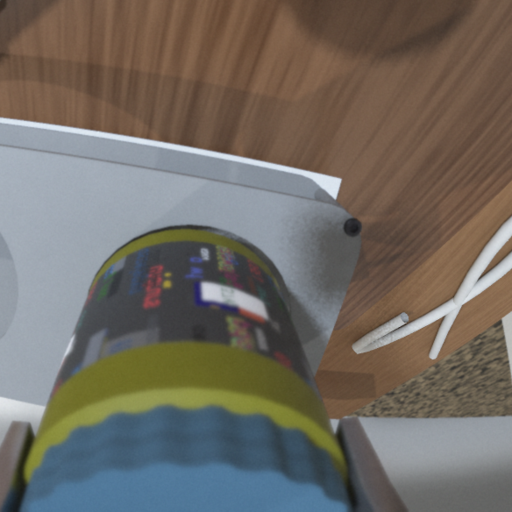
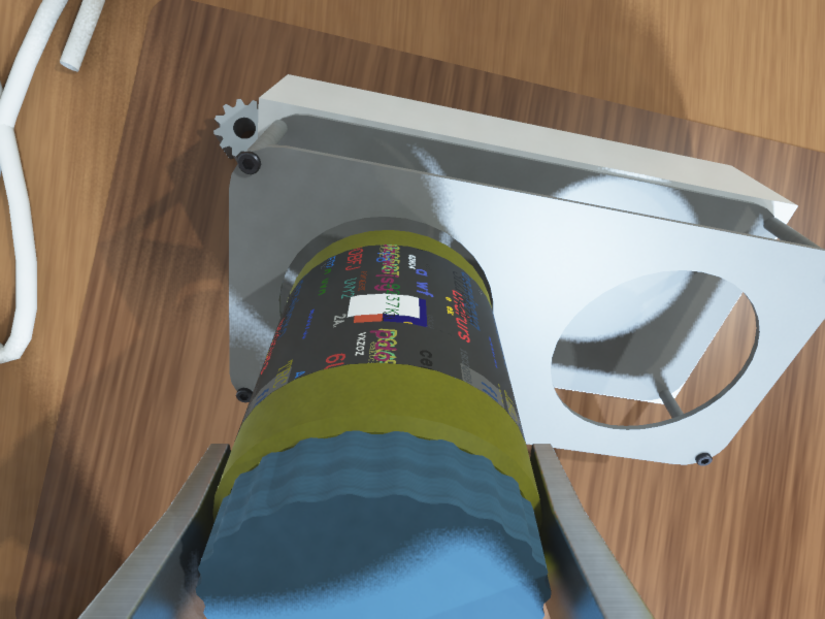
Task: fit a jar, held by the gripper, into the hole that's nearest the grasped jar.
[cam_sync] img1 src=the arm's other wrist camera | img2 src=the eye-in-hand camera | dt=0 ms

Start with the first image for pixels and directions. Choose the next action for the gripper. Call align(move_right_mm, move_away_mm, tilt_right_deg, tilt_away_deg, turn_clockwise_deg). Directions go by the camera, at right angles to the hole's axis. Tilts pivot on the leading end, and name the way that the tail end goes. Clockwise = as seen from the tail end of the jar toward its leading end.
align(1.0, 1.2, 0, 0, 0)
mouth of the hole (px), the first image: [188, 323]
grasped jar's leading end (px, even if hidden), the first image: [185, 320]
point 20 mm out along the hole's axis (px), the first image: [189, 359]
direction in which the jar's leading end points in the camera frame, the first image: [-0.02, -0.38, 0.93]
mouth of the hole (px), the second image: [386, 316]
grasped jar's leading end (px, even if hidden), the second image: [390, 320]
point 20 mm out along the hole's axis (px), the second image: [383, 355]
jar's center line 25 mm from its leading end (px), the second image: [387, 371]
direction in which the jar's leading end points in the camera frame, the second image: [-0.01, -0.55, 0.84]
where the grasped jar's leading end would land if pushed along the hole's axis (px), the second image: [390, 319]
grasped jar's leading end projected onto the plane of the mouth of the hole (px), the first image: [185, 320]
